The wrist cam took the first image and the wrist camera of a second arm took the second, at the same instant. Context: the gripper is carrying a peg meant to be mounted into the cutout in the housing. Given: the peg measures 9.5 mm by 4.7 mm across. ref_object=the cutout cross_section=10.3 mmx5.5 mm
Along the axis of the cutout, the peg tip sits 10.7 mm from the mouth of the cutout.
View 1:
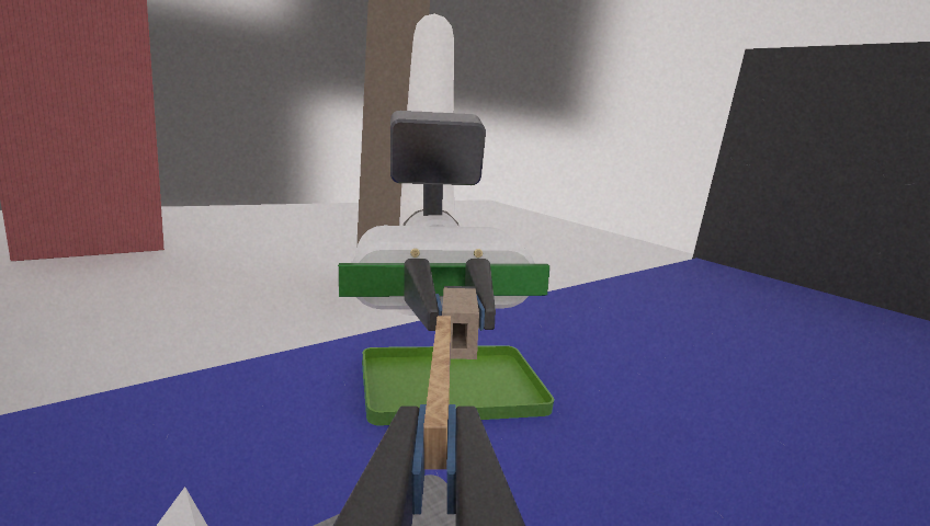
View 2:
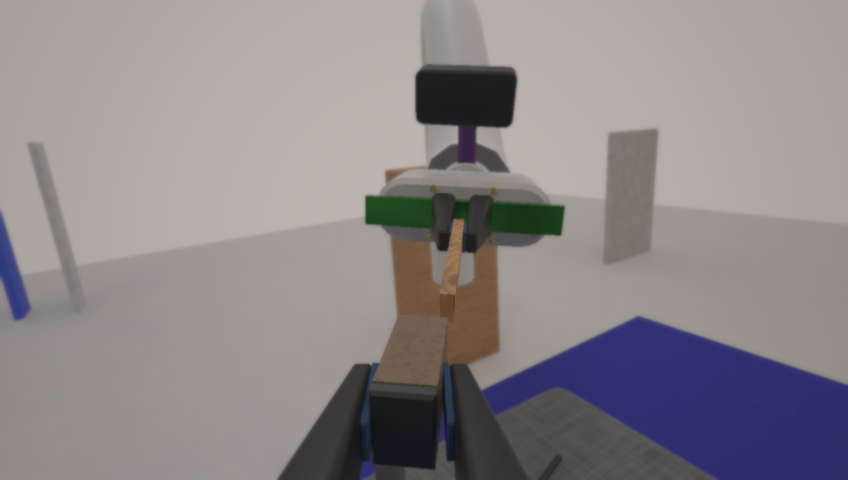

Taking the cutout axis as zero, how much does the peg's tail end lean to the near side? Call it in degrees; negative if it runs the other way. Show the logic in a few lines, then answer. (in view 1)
If it were straight, the peg would be seen about 22° from end-on
It's seen about 18° from end-on
Its tail end leans 22 - 18 = 4° to the near side, so its tip points to the far side
Final answer: 4
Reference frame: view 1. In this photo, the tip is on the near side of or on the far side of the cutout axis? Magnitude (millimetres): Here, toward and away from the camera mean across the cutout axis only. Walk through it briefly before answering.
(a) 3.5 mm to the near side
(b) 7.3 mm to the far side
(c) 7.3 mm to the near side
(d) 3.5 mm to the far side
View 1: tip at [443, 328], cutout at [459, 336]
View 2: tip at [446, 307], cutout at [422, 345]
Let g be the gap along the axis, d the offset away from view 1's camera, and s the offset to the right in view 1
s ≈ -5.9 mm
In view 1 it looks -2.8 mm out along the axis: 0.39 g + 0.92 d + 0.04 s = -2.8
In view 2 it looks 12.6 mm out along the axis: 0.52 g - 0.84 d - 0.16 s = 12.6
Solving: g = 10.6 mm, d = -7.3 mm
Final answer: c
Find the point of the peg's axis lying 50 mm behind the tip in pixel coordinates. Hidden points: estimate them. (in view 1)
[439, 392]
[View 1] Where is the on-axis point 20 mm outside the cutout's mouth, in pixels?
[460, 359]
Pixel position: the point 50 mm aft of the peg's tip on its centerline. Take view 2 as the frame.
[455, 248]
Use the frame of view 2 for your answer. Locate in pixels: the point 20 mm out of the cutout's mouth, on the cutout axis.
[430, 314]
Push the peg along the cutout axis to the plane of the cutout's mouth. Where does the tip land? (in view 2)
[444, 324]
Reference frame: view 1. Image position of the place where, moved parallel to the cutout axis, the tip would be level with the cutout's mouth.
[444, 318]
